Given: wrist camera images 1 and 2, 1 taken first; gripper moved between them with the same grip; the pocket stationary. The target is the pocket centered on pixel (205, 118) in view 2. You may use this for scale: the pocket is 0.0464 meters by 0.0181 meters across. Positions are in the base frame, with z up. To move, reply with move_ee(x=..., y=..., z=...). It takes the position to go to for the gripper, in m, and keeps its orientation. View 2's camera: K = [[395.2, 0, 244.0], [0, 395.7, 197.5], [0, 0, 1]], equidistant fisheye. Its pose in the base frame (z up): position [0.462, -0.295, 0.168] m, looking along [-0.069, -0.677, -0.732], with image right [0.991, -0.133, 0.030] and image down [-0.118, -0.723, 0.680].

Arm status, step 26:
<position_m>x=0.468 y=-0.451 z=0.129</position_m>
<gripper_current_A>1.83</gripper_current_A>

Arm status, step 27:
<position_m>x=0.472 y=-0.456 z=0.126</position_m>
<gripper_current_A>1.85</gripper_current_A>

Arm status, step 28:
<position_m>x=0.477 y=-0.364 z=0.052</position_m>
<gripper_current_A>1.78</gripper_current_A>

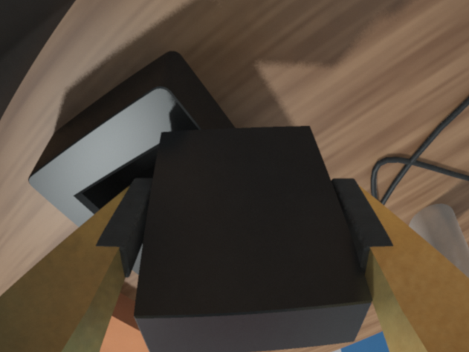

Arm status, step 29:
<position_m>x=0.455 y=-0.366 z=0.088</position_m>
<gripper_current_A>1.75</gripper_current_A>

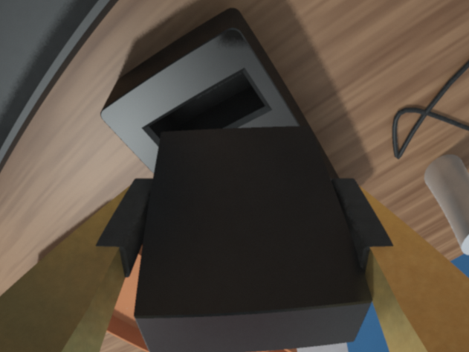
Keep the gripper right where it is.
move_ee(x=0.455, y=-0.366, z=0.088)
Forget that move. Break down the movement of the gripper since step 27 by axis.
x=-0.017 y=0.090 z=-0.038
